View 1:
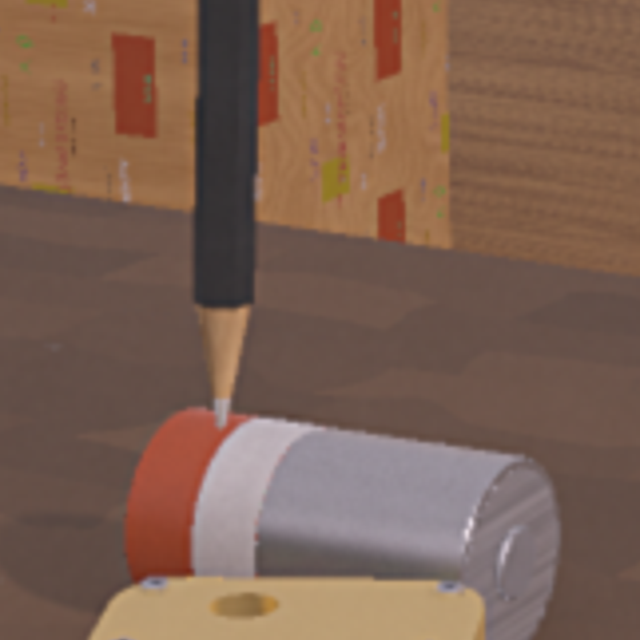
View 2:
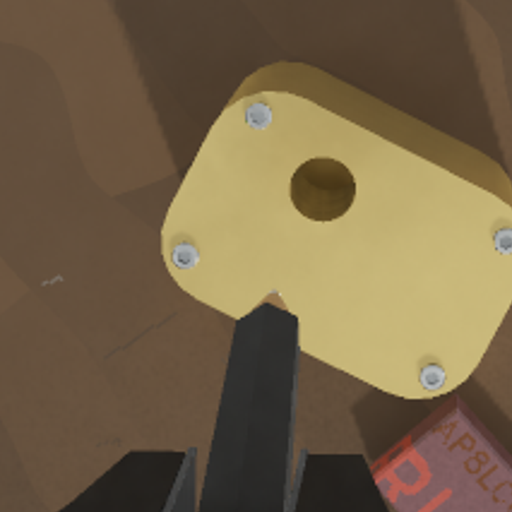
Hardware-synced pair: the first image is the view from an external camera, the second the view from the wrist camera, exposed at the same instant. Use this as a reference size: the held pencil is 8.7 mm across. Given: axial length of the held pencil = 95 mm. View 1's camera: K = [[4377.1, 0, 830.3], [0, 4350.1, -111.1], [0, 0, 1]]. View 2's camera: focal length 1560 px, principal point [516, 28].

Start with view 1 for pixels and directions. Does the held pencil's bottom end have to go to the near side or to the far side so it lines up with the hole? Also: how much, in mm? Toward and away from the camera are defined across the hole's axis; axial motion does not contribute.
Far side, 8.4 mm

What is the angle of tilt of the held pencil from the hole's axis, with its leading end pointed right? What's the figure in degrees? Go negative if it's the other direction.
-3

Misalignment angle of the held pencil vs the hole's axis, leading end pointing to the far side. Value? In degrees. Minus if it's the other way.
-1

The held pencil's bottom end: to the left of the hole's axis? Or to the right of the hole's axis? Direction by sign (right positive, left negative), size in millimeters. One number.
-2.5
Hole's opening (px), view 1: [243, 605]
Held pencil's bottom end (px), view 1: [220, 427]
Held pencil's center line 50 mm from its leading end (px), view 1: [227, 78]
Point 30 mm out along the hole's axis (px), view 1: [238, 404]
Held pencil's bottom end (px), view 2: [274, 292]
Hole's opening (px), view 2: [322, 189]
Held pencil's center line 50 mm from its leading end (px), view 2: [255, 435]
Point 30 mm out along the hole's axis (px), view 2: [310, 240]
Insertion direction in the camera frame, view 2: [-0.07, -0.12, 0.99]
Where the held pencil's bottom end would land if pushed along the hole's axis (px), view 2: [290, 236]
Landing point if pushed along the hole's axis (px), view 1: [226, 627]
